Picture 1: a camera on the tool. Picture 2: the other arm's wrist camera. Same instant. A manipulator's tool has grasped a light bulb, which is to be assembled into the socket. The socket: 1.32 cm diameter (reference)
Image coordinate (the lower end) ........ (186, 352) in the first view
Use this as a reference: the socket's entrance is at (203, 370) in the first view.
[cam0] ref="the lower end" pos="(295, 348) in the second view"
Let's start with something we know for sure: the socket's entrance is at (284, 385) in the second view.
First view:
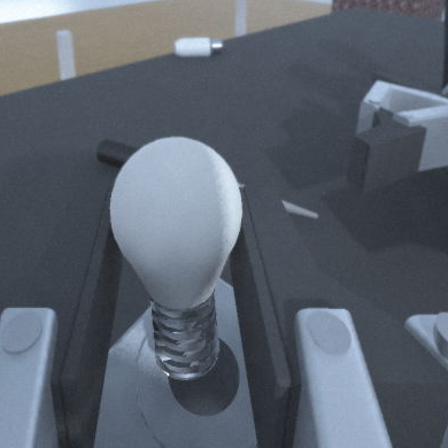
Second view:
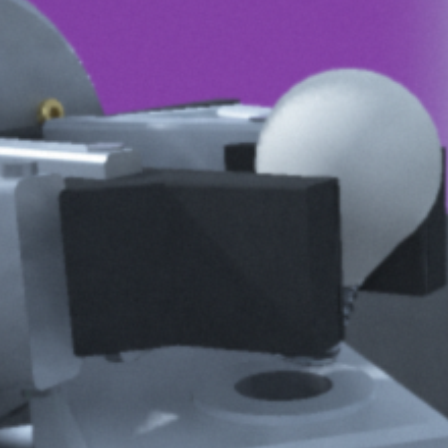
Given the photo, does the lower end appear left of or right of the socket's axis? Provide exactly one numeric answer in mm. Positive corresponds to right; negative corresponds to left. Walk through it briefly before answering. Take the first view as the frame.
Lower end at (186, 352), socket at (203, 370)
Gap along the axis ≈ 4.4 mm
Pushed straight in, it lands at (187, 369)
Its miss has a component of 16.2 px left
Scale that way ≈ 5.45 px/mm
Offset = 16.2 / 5.45 = 3.0 mm
=> -3.0

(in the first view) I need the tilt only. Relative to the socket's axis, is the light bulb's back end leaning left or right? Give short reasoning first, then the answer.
Lower end at (186, 352)
30 mm back along its center line: (174, 184)
If it were straight, that would be at (184, 213)
The difference has a component of 11.8 px left
At about 5.83 px/mm, that's 11.8 / 5.83 = 2.0 mm
Its back end leans asin(2.0 / 30) = 4° that way, so its lower end points right
=> left

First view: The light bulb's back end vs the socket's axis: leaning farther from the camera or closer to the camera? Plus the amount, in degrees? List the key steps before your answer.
If it were straight, the light bulb would be seen about 34° from end-on
It's seen about 50° from end-on
Its back end leans 50 - 34 = 16° farther from the camera, so its lower end points closer to the camera
=> farther, 16°

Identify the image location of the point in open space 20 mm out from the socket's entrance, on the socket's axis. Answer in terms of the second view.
(281, 238)

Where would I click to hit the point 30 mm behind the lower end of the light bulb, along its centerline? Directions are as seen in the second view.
(357, 136)

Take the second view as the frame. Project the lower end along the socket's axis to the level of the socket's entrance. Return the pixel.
(296, 379)

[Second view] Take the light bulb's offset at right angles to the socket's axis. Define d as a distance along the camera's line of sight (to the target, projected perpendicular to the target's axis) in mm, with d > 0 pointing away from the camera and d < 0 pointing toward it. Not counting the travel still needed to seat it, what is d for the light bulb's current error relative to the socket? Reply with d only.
2.5

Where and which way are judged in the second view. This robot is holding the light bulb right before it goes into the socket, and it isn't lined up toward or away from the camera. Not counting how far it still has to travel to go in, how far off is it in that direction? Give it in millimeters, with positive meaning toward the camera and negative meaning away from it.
-2.5 mm

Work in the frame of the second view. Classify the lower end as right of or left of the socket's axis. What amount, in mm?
right, 1.7 mm
